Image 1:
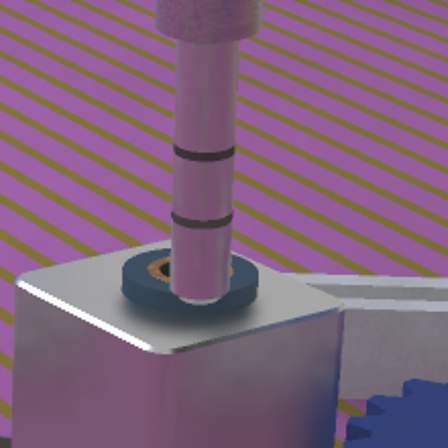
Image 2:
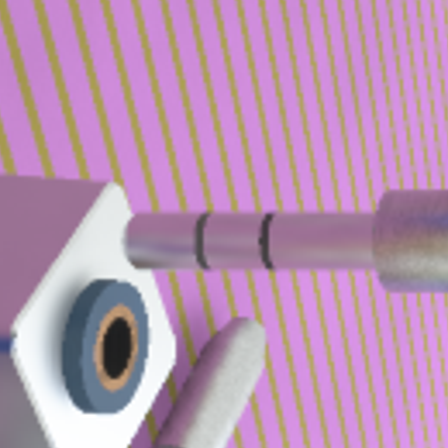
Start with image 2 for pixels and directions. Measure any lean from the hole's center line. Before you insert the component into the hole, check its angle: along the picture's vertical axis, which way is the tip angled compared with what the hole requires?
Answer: Down
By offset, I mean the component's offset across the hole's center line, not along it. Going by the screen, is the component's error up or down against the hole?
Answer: The error is up on the screen.
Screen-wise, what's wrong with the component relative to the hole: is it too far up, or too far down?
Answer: It's too far up on the screen.
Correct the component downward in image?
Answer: Yes
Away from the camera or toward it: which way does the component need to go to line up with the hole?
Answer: away
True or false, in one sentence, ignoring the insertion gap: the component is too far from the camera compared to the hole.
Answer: False, it is not too far from the camera.
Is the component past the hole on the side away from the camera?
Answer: No
